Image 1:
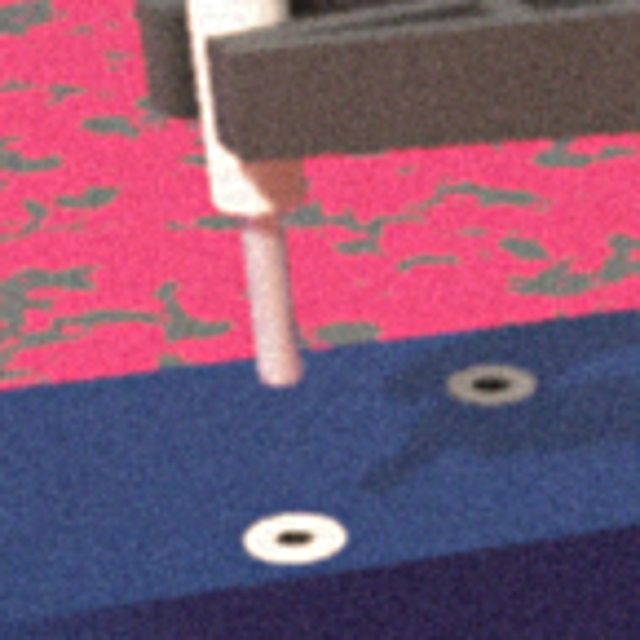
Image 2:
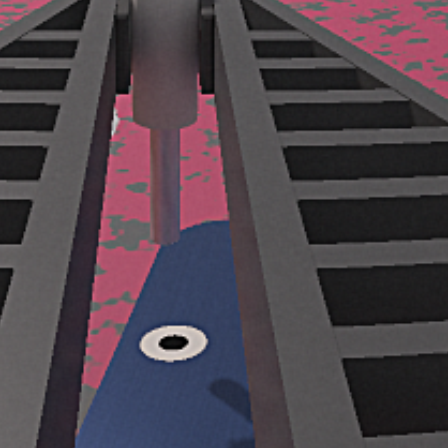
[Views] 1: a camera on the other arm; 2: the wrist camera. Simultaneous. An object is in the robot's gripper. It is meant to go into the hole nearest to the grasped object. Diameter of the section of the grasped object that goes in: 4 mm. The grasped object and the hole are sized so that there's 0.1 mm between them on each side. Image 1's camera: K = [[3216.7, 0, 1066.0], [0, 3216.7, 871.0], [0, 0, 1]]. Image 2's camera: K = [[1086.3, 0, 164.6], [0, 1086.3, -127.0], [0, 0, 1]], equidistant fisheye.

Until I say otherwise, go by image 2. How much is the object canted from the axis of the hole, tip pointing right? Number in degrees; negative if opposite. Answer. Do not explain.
-4
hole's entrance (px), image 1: (295, 538)
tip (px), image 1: (282, 381)
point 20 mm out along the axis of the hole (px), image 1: (278, 350)
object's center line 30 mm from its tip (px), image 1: (246, 69)
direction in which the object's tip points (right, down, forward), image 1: [-0.01, 0.87, 0.50]
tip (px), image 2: (165, 241)
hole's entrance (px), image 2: (173, 343)
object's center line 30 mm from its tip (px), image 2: (165, 29)
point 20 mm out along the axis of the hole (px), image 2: (163, 219)
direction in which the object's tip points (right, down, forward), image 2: [0.00, 0.99, 0.14]
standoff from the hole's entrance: 16.7 mm
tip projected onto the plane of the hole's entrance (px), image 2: (173, 343)
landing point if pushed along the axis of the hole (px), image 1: (295, 538)
